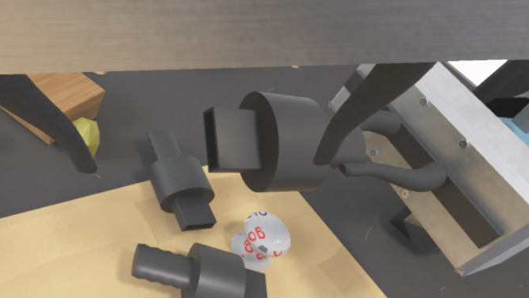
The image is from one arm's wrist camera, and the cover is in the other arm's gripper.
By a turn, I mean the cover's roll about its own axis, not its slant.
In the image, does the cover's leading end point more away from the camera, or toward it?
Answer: Toward
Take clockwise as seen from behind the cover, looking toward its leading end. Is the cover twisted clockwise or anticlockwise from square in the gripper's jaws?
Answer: Anticlockwise
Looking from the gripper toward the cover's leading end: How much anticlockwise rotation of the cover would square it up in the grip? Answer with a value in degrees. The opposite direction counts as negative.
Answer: -30.4
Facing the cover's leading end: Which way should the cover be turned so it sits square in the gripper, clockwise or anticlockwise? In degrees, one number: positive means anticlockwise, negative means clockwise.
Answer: +30.4
